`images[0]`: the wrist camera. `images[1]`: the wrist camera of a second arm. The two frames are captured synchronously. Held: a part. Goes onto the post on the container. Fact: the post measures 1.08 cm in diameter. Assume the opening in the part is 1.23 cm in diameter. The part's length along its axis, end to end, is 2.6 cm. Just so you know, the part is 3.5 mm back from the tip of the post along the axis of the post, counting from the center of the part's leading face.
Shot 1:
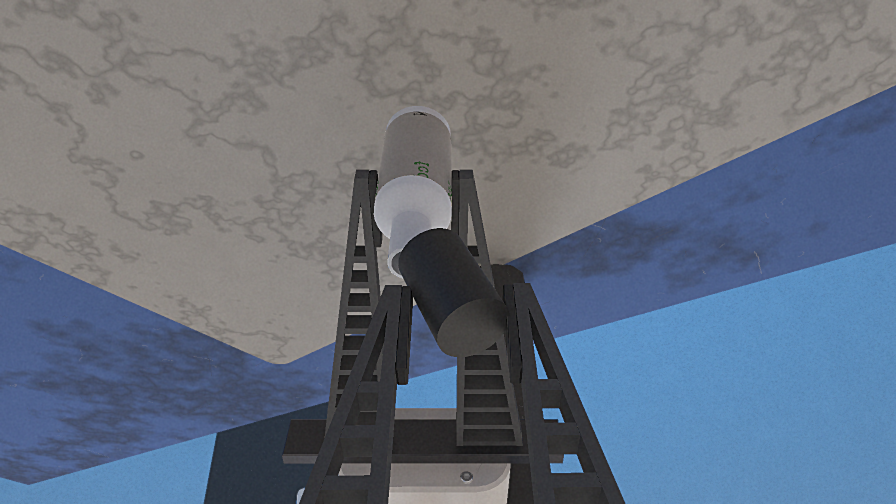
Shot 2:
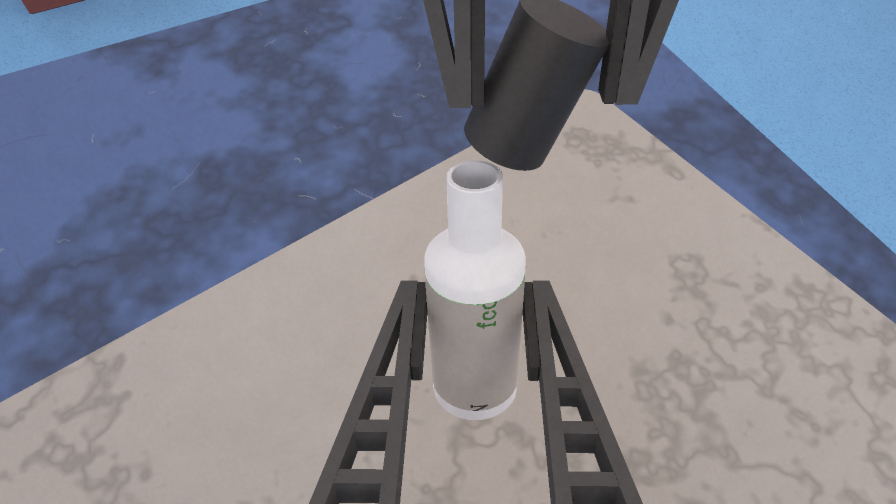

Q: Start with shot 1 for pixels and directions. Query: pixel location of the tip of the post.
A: (409, 263)

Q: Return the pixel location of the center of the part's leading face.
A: (430, 256)

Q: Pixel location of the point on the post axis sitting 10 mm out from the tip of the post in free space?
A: (407, 291)

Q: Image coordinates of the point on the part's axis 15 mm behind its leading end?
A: (454, 295)

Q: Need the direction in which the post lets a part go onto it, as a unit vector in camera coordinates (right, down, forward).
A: [0.00, -0.64, 0.77]

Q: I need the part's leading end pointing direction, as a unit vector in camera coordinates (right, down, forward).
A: [-0.37, -0.59, 0.72]

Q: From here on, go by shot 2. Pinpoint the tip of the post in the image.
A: (474, 175)

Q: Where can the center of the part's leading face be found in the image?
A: (504, 143)

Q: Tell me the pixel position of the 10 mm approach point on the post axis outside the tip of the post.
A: (474, 129)

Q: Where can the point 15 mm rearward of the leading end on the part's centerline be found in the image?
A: (537, 76)

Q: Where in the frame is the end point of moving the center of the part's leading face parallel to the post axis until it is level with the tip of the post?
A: (503, 159)

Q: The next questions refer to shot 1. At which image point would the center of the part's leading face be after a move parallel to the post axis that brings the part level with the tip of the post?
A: (431, 246)

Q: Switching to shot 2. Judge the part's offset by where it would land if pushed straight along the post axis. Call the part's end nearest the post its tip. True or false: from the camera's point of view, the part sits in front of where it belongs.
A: False

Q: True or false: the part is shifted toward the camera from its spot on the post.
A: False

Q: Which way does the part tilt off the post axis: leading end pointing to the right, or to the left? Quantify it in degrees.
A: left, 21.9°

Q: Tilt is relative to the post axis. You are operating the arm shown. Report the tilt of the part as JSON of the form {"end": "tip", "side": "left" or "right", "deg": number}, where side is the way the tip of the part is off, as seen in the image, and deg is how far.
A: {"end": "tip", "side": "left", "deg": 21.9}

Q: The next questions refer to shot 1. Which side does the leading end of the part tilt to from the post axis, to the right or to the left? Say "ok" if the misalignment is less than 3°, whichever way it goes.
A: left

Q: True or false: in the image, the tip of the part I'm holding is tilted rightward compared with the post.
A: False
